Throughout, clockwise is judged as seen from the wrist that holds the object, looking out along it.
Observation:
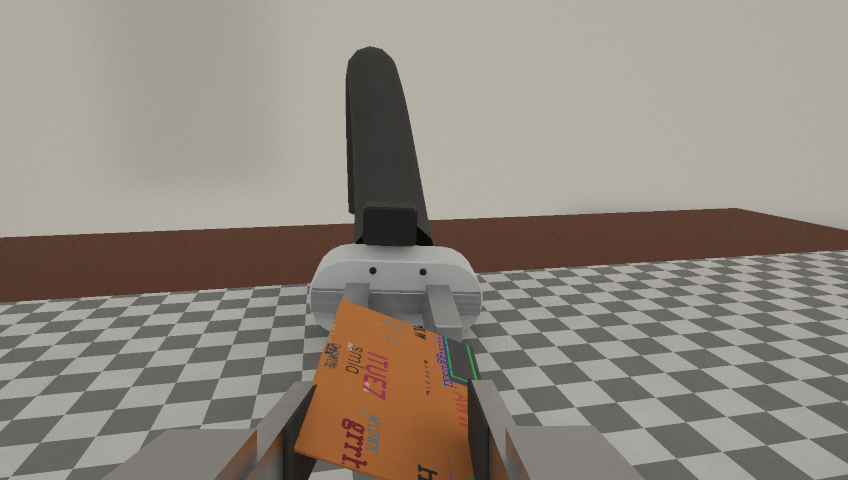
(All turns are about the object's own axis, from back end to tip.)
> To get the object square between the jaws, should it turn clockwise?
no
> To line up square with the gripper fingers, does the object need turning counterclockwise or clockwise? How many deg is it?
22° counterclockwise
